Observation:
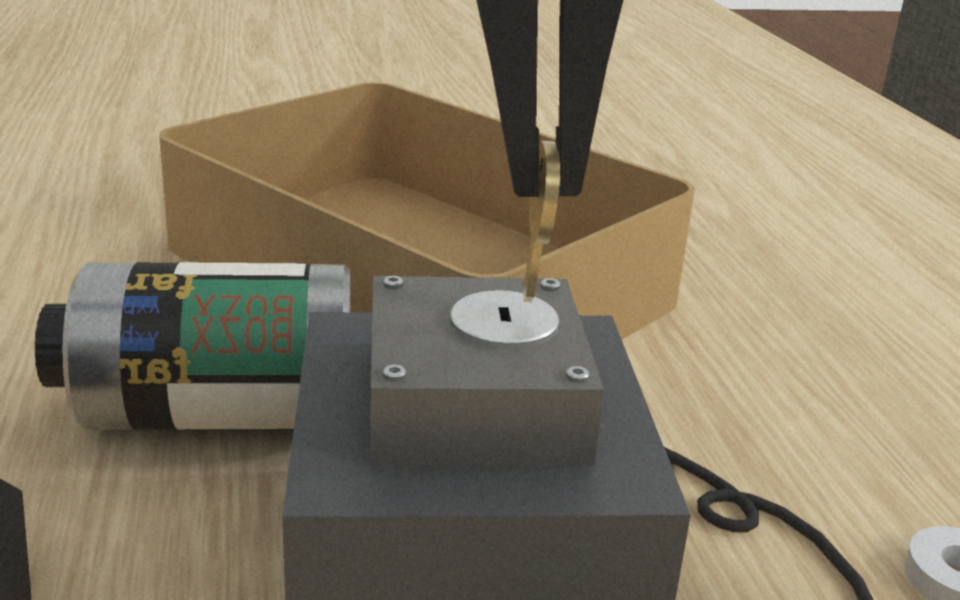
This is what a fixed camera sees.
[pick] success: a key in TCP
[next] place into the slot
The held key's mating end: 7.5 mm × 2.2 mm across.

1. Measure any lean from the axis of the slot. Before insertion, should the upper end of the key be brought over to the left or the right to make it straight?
left

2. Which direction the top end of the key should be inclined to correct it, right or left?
It should be inclined to the left.

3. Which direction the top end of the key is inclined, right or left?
It is inclined to the right.

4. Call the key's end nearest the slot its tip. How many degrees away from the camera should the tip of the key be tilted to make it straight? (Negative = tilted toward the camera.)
-3°

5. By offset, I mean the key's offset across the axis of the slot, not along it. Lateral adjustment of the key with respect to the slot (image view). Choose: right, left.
Left
